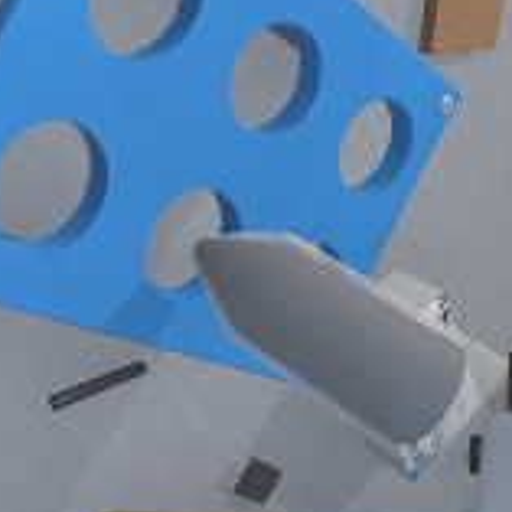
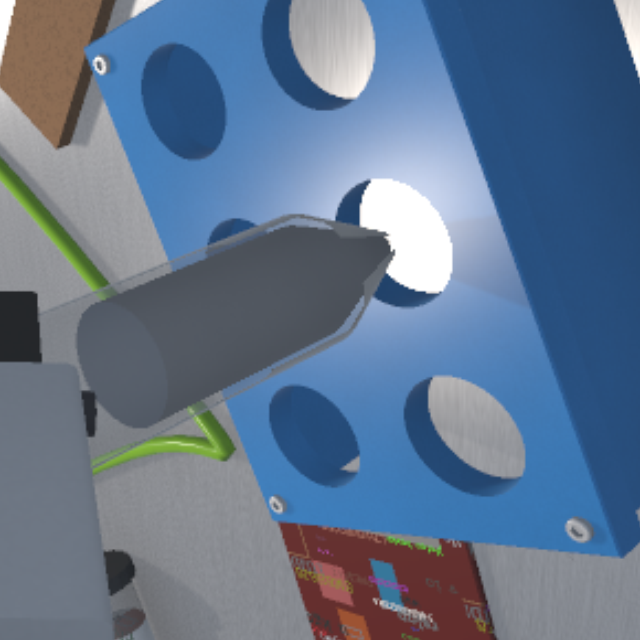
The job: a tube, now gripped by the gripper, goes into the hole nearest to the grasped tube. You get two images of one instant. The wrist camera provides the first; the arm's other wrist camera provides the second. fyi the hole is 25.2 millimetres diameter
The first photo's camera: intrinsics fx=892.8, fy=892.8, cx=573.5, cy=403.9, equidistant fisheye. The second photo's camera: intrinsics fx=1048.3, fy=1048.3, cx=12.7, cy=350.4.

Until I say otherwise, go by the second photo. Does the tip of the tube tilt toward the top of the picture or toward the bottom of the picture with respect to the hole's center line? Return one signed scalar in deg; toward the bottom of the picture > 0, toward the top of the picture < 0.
+3

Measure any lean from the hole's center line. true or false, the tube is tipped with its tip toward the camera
false

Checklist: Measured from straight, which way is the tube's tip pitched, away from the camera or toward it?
The tip is pitched 4° away from the camera.

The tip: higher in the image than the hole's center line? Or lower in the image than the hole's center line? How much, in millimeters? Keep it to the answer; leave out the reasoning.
0.5 mm higher

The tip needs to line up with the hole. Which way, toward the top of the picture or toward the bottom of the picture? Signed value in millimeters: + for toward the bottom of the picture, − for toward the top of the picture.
+0.5
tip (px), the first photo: [201, 247]
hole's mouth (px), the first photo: [194, 246]
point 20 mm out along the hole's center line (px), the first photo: [251, 277]
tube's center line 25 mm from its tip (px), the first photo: [277, 297]
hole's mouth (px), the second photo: [390, 244]
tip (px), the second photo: [381, 246]
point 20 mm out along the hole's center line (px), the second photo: [318, 285]
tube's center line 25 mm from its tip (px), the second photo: [291, 287]
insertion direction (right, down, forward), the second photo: [0.79, -0.41, 0.45]
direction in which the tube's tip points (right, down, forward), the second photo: [0.79, -0.33, 0.51]
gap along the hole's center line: 1.8 mm
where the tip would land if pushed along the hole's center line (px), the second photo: [388, 242]
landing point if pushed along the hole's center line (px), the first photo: [196, 244]

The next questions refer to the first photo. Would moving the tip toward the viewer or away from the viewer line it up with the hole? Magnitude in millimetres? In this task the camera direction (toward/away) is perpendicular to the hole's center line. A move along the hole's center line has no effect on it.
0.4 mm toward

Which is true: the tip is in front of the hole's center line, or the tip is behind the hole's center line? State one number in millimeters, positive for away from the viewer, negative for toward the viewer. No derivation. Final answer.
+0.4
